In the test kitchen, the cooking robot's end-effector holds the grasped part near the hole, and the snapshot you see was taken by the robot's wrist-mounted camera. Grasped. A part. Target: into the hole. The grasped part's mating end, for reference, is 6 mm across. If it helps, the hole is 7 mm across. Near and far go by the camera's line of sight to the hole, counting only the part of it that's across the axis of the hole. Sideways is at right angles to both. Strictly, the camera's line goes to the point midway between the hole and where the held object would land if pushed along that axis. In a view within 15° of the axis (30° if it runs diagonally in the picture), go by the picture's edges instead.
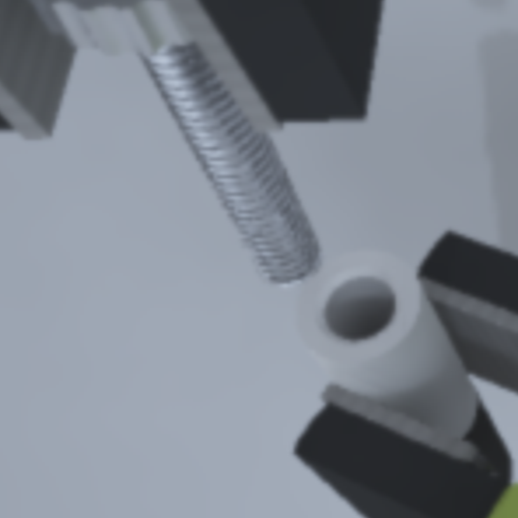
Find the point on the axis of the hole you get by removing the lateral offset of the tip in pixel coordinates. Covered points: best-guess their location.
(331, 262)

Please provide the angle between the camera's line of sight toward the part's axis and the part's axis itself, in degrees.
34.6 degrees

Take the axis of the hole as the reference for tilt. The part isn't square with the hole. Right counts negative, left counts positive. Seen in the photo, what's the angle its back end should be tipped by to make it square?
4.5°

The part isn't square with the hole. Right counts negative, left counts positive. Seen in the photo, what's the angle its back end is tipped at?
-4.5°

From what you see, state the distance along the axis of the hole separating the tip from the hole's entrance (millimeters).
9 mm

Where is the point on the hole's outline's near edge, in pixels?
(375, 330)

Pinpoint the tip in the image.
(290, 261)

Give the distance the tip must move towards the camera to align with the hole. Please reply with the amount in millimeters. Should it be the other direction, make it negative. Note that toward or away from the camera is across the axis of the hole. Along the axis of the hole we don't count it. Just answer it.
2

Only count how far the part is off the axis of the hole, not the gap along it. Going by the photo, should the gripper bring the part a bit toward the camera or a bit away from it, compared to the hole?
A bit toward the camera, 2 mm.

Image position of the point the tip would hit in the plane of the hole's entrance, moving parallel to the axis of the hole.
(320, 303)

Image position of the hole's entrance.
(358, 304)

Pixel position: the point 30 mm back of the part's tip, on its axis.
(186, 53)

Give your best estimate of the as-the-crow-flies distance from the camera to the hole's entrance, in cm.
13.8 cm
